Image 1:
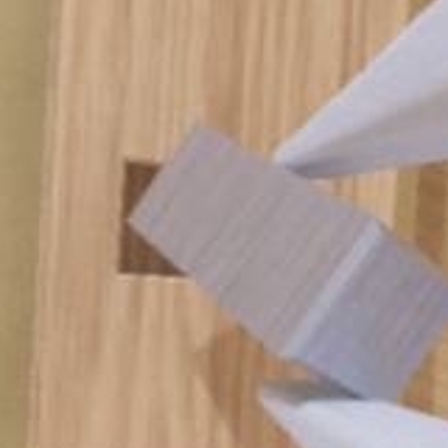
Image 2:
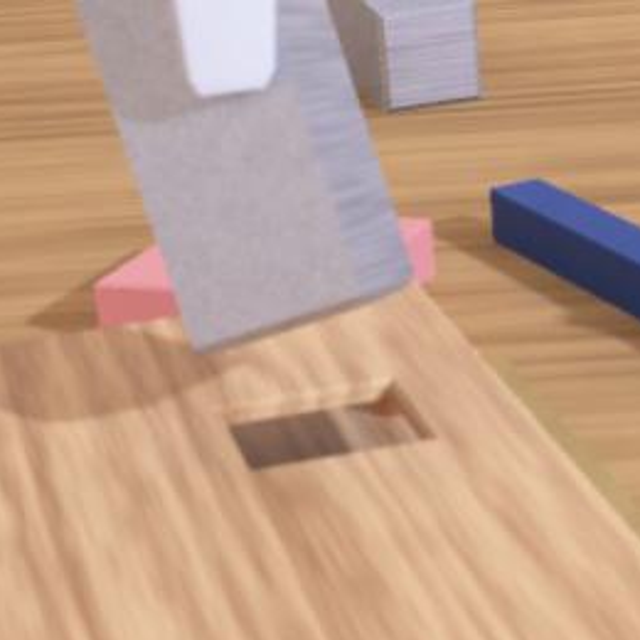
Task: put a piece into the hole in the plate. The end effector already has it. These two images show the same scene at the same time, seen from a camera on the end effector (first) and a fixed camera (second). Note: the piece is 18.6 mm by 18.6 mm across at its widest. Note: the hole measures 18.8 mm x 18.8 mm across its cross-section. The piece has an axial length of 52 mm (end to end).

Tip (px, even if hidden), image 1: (202, 199)
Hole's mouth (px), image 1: (177, 222)
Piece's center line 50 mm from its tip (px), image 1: (375, 320)
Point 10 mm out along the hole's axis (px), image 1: (193, 220)
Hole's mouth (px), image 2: (322, 422)
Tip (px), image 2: (310, 321)
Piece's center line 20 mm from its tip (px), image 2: (246, 130)
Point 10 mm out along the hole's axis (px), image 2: (312, 331)
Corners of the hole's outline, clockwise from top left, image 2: (218, 407), (388, 379), (431, 437), (250, 468)
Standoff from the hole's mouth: 12 mm
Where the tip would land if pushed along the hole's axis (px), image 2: (322, 433)
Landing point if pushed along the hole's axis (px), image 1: (182, 203)
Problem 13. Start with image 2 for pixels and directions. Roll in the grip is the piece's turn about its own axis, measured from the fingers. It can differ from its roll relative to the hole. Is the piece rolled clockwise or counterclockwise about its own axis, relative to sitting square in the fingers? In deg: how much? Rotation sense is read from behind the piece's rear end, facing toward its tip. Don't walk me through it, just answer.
Clockwise, 25°
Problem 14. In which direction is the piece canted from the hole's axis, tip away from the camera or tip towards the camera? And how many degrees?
Towards, 17°
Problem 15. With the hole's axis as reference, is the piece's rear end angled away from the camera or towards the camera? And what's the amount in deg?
Away, 17°
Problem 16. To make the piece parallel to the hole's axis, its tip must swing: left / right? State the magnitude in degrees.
Left, 12°
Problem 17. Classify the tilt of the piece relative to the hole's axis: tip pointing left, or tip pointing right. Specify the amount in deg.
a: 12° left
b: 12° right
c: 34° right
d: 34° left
b
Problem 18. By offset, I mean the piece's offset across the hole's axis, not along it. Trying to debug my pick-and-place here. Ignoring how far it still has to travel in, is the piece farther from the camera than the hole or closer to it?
Closer
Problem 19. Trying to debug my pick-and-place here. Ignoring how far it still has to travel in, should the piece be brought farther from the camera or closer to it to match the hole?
Farther
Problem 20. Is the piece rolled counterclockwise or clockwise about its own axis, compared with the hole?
Clockwise
